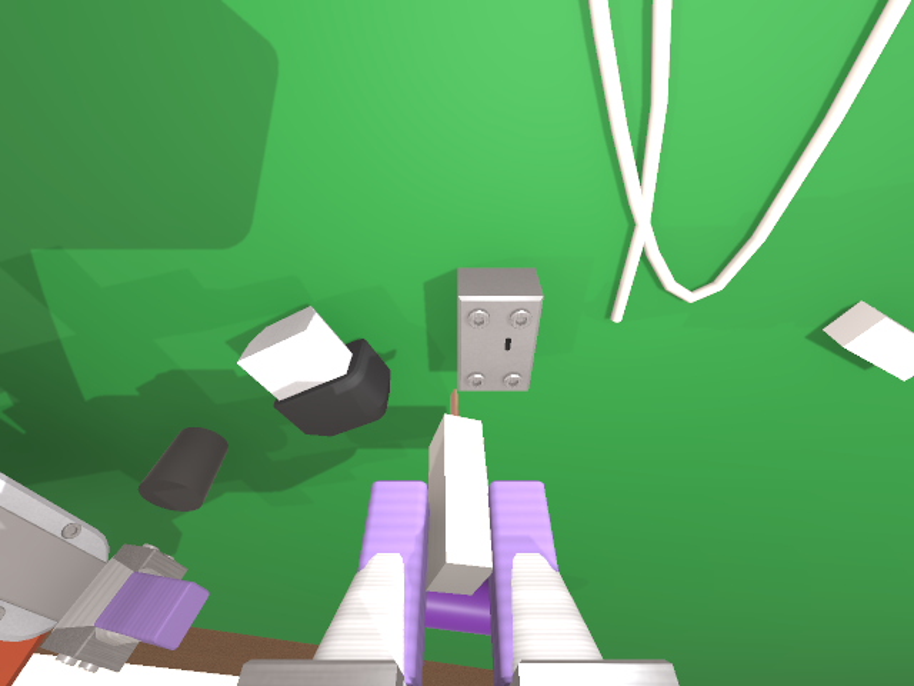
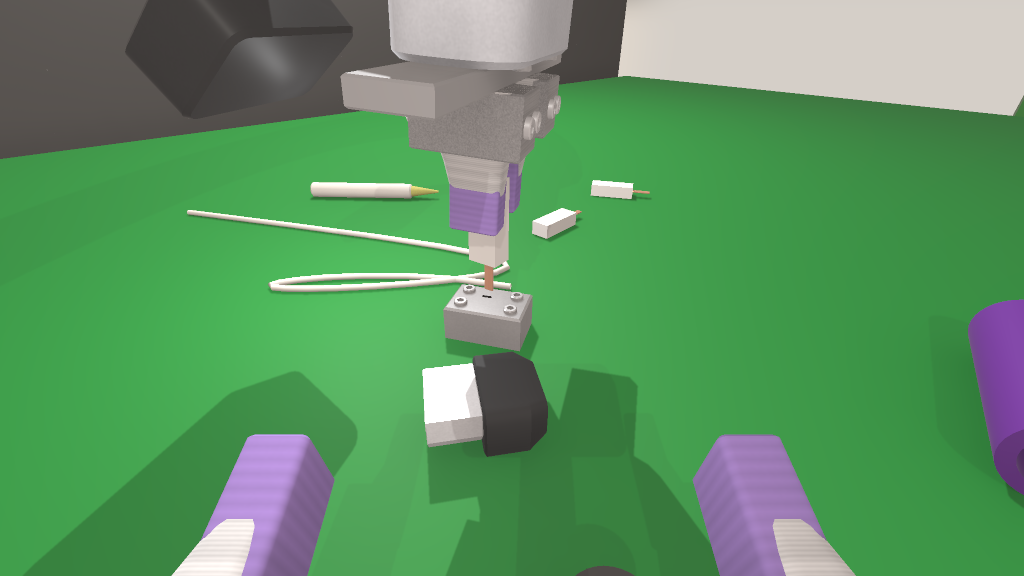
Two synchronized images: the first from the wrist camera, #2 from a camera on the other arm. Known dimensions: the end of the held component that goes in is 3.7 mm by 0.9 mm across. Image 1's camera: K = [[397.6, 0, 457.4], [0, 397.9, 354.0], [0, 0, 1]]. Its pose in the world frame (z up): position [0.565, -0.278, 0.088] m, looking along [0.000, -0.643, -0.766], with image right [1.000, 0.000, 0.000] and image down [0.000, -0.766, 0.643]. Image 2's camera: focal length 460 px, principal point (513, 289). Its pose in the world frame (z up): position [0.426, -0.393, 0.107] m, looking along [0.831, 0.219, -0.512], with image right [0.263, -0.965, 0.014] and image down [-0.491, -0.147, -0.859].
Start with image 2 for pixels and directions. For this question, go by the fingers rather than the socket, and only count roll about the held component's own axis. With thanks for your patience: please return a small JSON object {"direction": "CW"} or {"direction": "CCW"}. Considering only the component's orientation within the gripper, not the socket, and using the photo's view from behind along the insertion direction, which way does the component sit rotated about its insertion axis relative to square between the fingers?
{"direction": "CW"}

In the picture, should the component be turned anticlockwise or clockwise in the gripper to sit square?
anticlockwise

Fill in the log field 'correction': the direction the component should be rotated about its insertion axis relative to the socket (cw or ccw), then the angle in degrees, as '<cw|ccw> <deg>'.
ccw 19

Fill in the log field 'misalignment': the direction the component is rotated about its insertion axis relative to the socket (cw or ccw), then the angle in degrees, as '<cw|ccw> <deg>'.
cw 19

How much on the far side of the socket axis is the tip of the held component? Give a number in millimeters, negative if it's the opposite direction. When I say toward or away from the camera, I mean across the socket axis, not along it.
-15

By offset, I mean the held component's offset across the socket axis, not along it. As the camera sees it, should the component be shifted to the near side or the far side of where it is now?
the far side
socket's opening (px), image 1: (507, 344)
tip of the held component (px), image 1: (453, 394)
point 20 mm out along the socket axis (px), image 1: (516, 401)
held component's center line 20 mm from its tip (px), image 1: (455, 464)
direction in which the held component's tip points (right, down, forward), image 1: [-0.03, -0.64, 0.77]
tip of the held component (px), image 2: (488, 289)
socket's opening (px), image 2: (486, 296)
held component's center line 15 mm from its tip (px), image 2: (488, 252)
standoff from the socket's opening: 12 mm
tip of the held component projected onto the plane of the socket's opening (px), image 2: (489, 317)
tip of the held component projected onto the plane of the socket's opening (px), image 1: (453, 360)

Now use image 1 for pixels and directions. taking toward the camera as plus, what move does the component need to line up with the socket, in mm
+4 mm
